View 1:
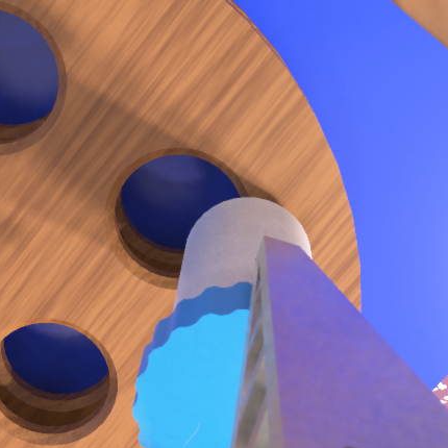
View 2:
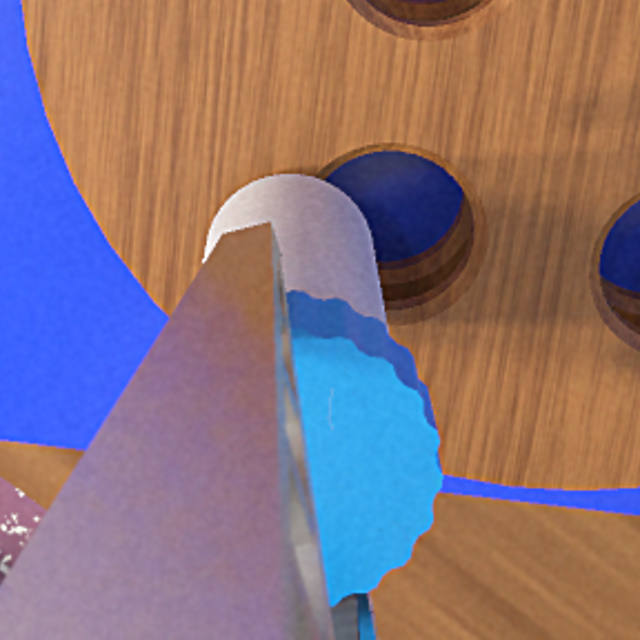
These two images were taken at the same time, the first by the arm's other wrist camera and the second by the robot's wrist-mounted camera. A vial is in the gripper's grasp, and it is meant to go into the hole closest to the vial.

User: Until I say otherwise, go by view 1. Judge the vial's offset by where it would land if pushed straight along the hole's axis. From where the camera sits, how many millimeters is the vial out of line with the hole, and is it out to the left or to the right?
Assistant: 15.0 mm, to the right
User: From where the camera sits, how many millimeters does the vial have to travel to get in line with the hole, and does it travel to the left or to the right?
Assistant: 15.0 mm, to the left
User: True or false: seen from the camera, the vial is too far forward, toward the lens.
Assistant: False
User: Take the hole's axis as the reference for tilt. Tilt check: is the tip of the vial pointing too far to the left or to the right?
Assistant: right
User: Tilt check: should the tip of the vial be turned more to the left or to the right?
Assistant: left
